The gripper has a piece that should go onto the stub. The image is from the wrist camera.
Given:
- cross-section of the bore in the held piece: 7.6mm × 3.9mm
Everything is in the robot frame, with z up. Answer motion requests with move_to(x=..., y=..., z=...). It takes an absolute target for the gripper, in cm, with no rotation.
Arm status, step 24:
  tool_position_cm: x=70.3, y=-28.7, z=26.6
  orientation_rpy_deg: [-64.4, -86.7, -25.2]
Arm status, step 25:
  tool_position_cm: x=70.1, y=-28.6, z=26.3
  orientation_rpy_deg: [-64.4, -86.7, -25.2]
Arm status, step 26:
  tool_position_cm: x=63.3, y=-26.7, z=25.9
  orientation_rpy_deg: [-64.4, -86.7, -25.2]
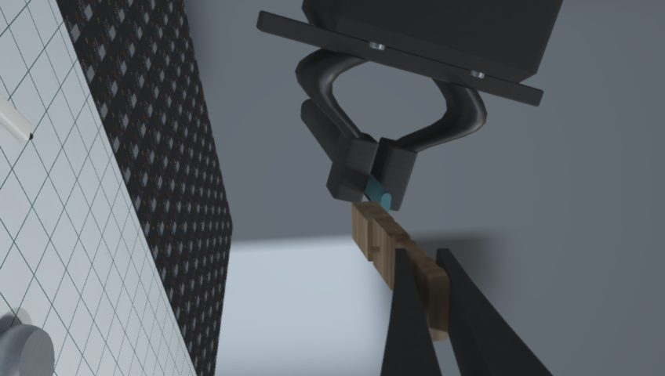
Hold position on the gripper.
move_to(x=63.3, y=-26.7, z=25.9)
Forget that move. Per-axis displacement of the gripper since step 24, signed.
x=-7.0, y=2.0, z=-0.7
